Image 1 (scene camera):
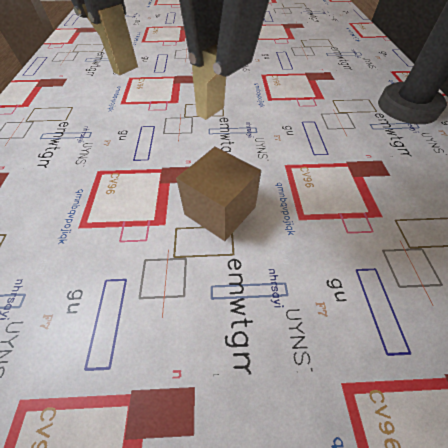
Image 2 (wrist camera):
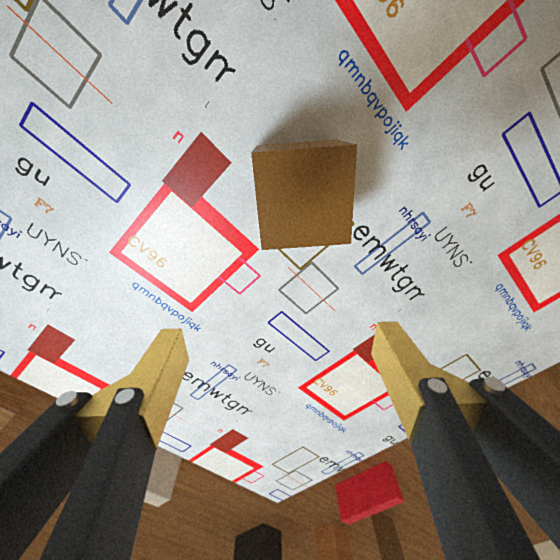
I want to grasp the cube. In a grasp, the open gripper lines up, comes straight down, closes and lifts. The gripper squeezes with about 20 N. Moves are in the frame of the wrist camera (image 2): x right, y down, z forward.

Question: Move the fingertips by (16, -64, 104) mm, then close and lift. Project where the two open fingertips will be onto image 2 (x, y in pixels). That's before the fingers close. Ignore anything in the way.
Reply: (254, 226) and (349, 223)

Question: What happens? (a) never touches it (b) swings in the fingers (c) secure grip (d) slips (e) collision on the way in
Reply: c

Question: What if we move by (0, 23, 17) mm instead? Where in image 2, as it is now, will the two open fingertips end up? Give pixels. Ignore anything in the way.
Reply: (198, 389) and (360, 383)

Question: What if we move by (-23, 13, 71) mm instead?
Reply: (186, 340) and (299, 336)

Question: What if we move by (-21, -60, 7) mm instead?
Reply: (140, 192) and (317, 187)

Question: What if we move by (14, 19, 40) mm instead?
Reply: (238, 364) and (375, 360)

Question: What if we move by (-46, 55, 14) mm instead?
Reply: (88, 467) and (254, 461)

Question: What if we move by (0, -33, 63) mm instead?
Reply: (221, 266) and (338, 262)

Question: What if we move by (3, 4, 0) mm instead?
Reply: (194, 355) and (382, 349)

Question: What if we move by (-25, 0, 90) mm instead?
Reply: (193, 315) and (294, 311)
